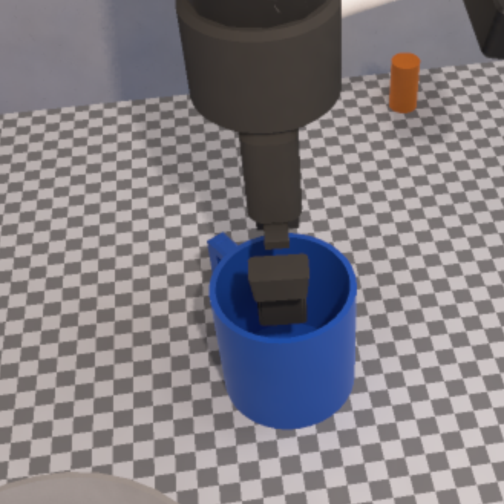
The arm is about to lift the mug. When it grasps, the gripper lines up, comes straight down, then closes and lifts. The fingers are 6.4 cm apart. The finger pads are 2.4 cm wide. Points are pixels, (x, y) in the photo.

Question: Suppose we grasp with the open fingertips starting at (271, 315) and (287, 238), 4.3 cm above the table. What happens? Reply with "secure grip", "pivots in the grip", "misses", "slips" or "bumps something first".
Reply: secure grip
